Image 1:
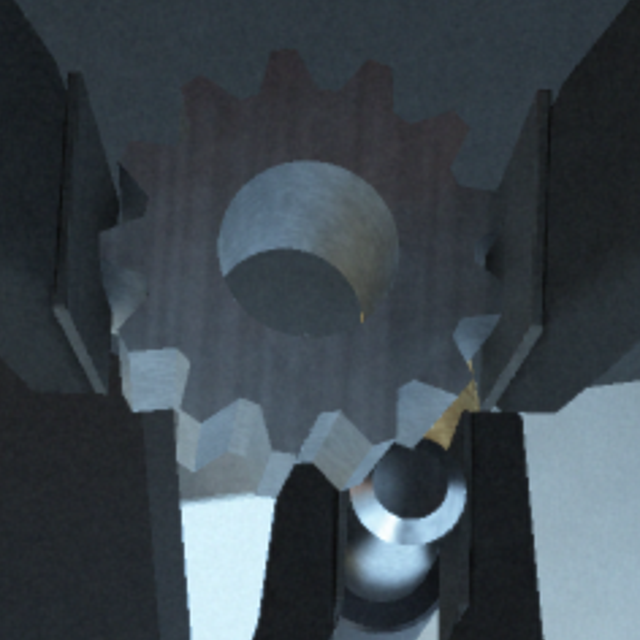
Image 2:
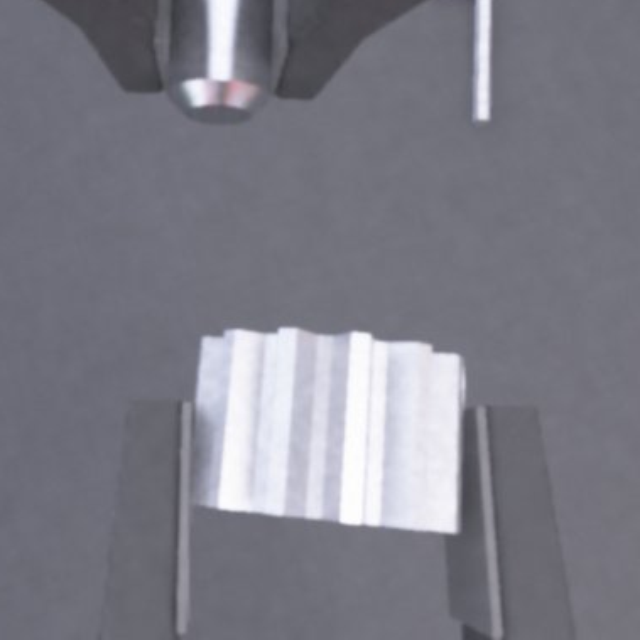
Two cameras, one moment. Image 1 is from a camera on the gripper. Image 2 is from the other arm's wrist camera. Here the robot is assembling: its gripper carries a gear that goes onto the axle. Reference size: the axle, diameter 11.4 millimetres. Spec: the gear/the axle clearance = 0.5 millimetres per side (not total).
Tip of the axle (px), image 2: x=217, y=114
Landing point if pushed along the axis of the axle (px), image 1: x=276, y=430
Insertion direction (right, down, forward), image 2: [0.04, -0.98, 0.17]
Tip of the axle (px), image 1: x=410, y=483
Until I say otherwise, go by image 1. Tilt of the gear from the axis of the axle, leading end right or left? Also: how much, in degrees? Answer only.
Left, 5 deg
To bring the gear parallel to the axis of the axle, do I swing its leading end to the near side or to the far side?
Near side
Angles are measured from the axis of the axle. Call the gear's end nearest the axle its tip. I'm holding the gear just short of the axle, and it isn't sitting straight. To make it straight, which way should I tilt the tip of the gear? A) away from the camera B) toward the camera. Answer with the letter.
B
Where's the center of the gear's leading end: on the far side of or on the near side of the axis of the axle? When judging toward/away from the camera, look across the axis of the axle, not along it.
Far side
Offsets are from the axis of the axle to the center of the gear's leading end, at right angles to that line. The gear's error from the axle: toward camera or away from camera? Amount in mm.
Away from camera, 2 mm.
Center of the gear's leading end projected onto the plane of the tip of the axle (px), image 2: x=333, y=132
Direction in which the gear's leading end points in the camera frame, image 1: [-0.06, 0.09, 0.99]
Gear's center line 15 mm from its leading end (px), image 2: x=320, y=497
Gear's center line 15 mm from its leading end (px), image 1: x=306, y=258
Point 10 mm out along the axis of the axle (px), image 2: x=214, y=204
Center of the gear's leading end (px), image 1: x=286, y=323
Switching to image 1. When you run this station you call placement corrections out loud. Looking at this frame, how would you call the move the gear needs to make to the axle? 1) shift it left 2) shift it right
2
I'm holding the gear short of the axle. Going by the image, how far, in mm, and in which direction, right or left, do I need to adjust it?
14 mm, right
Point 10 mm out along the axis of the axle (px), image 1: x=424, y=449
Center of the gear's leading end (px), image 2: x=329, y=355
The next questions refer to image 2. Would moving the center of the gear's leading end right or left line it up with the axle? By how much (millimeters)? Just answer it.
Left, 13 mm
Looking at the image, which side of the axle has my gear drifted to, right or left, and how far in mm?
Right, 13 mm
